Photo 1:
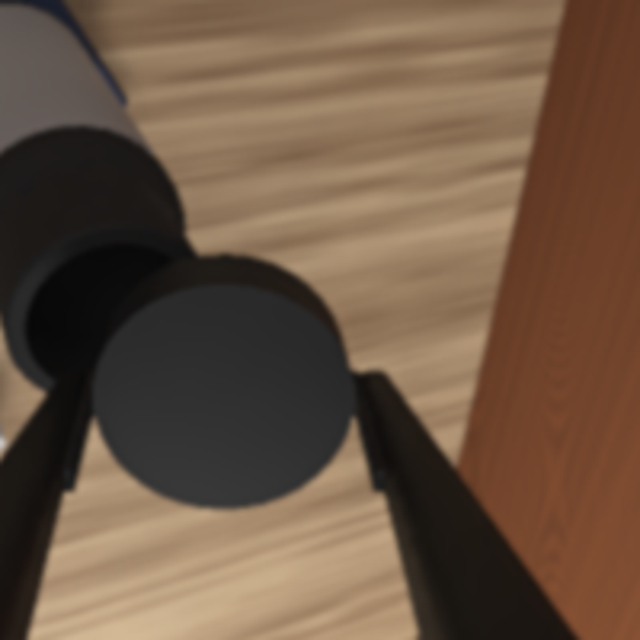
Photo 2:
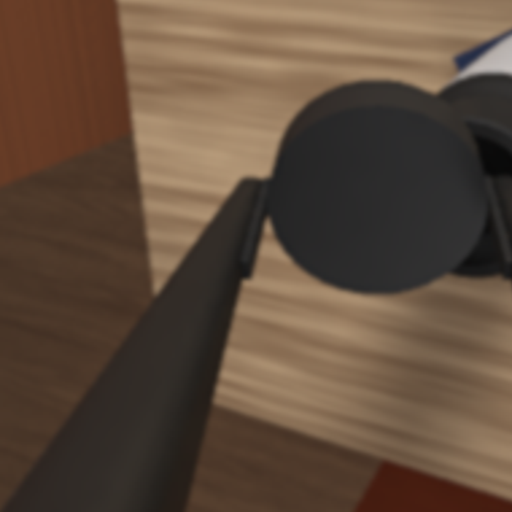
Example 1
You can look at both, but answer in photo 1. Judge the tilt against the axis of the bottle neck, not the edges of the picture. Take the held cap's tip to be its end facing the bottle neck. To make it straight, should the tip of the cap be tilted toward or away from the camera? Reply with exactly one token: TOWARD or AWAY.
TOWARD
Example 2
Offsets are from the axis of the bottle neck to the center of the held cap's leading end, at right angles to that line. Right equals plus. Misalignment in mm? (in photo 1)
12 mm
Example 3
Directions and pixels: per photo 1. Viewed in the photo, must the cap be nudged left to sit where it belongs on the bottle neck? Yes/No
Yes
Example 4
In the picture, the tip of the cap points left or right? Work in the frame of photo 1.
right
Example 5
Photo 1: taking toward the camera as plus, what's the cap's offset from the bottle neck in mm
-11 mm
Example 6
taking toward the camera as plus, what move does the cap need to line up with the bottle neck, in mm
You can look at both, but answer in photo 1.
+11 mm
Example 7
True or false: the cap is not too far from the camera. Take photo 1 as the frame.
False
